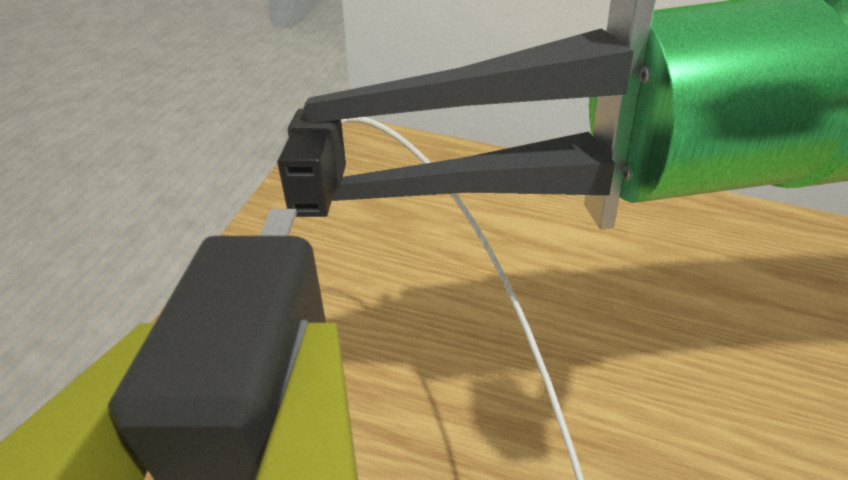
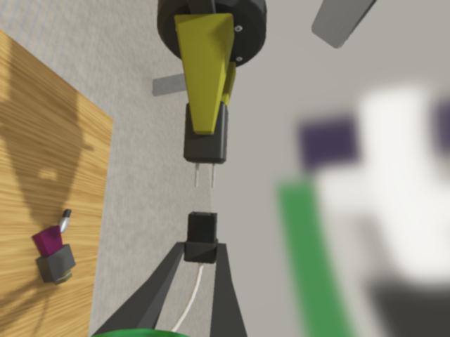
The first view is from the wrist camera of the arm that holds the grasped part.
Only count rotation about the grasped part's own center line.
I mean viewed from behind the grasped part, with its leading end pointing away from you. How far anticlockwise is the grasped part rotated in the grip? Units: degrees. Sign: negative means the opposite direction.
0
